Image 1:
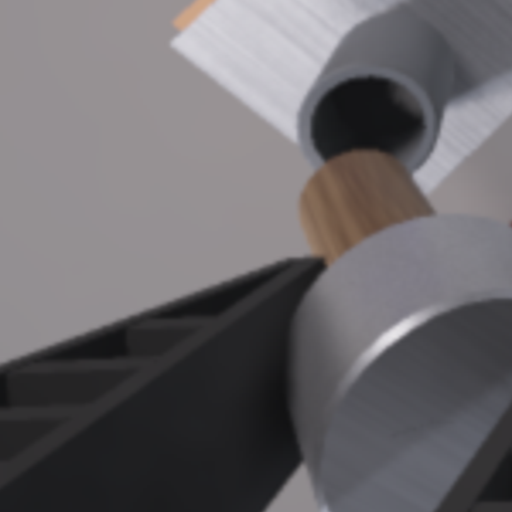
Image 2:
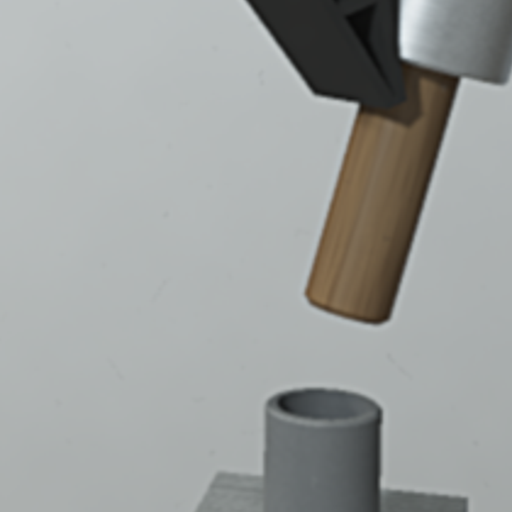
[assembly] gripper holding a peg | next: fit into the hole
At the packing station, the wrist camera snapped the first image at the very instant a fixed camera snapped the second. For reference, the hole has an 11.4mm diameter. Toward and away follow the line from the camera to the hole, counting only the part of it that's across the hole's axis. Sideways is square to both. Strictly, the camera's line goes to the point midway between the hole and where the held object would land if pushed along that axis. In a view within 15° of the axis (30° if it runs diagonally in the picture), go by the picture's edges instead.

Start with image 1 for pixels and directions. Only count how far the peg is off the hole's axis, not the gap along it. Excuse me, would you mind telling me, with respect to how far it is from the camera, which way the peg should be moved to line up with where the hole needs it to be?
Nearer the camera

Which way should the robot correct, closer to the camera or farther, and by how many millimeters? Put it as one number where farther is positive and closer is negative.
-3 mm

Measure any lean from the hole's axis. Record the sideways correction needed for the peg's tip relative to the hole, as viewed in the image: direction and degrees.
Right, 16°

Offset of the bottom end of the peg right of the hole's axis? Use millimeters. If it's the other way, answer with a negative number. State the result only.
2
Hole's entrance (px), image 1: (368, 127)
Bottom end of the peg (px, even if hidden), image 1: (356, 199)
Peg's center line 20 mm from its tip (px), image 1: (399, 280)
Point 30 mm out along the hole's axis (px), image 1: (324, 230)
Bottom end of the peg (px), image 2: (345, 313)
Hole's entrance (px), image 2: (323, 404)
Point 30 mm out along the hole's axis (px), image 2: (327, 167)
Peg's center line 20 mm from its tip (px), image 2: (391, 155)
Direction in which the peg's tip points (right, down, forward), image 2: [-0.25, 0.96, 0.10]
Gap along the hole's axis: 13 mm
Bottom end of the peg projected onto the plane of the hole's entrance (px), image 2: (343, 412)
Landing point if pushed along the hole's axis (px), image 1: (372, 158)

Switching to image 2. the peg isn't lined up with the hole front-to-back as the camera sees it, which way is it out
forward, toward the camera

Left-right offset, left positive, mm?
-2 mm

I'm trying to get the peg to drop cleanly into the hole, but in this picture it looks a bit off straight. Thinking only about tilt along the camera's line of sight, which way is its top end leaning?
Away from the camera
